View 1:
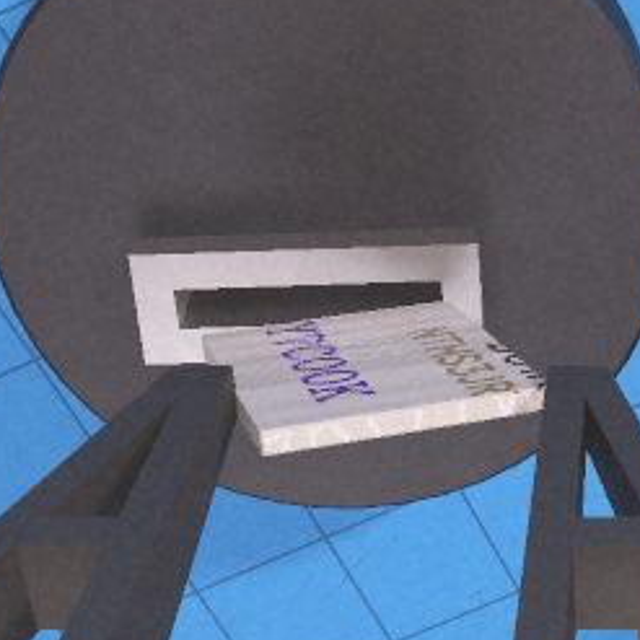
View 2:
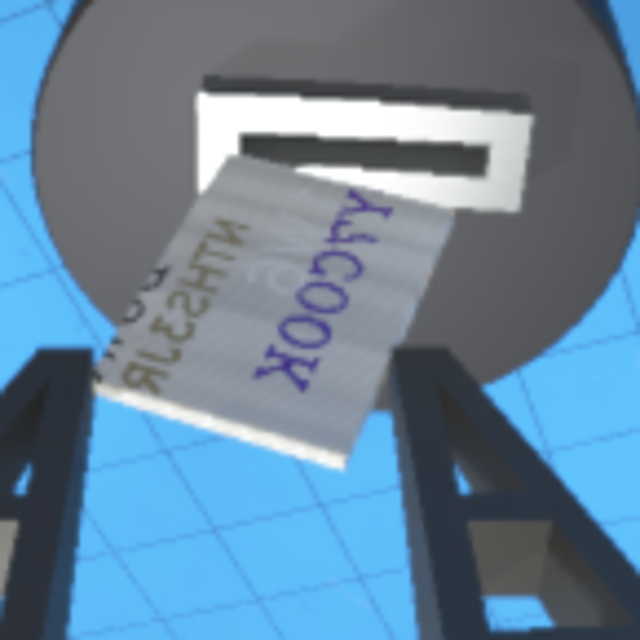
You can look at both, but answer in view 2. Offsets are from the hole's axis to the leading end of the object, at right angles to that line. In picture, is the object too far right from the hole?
No
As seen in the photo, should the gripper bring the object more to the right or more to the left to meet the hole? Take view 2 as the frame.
It should bring it more to the right.
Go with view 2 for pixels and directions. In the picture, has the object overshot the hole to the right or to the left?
It has overshot to the left.
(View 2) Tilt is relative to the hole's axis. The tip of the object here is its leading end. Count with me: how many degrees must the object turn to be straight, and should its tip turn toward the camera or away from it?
10 degrees, away from the camera.
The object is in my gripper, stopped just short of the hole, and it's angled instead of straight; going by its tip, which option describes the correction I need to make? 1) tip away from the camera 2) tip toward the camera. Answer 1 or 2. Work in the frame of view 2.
1
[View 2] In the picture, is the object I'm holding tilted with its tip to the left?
No
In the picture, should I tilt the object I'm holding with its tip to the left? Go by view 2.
Yes
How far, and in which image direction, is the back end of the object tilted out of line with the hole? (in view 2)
17° to the left
